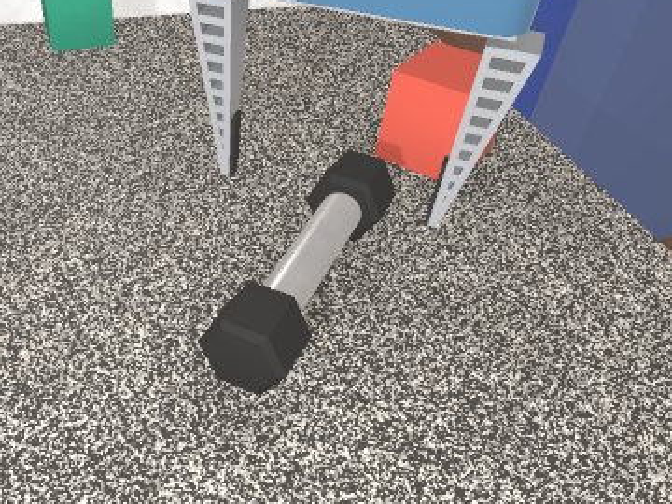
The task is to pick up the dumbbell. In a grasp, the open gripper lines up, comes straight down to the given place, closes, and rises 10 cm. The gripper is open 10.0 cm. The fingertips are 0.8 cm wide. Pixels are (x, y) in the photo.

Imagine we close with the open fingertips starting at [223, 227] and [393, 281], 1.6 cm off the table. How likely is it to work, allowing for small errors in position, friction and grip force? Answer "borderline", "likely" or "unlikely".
likely
